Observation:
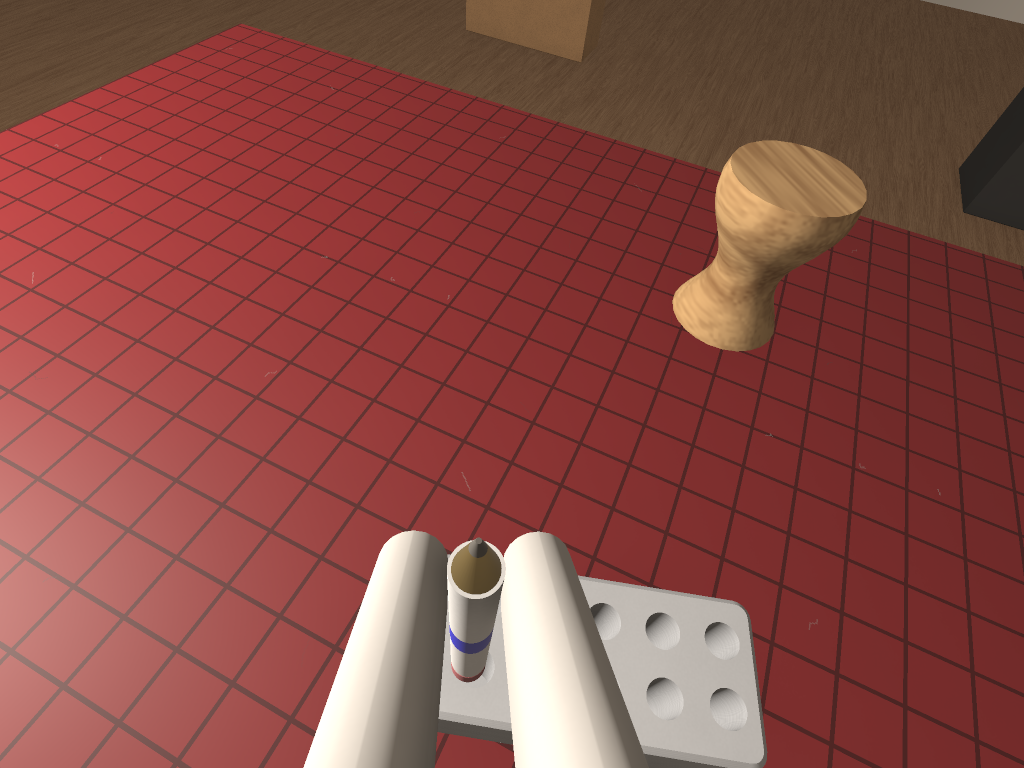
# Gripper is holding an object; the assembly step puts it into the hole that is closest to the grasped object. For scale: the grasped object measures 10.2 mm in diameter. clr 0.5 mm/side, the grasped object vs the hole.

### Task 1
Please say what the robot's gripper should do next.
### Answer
Shift the object 2.3 mm right. Then slide it straight in.
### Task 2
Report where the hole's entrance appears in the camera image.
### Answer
(475, 666)
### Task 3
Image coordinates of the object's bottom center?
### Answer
(468, 663)
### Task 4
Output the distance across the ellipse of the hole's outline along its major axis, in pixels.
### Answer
41
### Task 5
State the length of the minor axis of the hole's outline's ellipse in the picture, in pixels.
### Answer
37
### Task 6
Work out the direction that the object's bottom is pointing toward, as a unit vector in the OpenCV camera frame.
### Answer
[-0.08, 0.60, 0.80]
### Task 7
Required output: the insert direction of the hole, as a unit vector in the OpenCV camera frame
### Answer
[-0.08, 0.60, 0.79]
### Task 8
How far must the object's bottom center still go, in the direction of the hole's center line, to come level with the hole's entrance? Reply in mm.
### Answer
Hard to tell from nearly end-on: roughly 0 to 11 mm. A side view would settle it.
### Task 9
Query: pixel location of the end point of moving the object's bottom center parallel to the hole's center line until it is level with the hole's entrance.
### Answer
(468, 665)
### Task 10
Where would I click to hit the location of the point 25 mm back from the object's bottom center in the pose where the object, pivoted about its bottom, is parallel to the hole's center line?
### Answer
(469, 644)
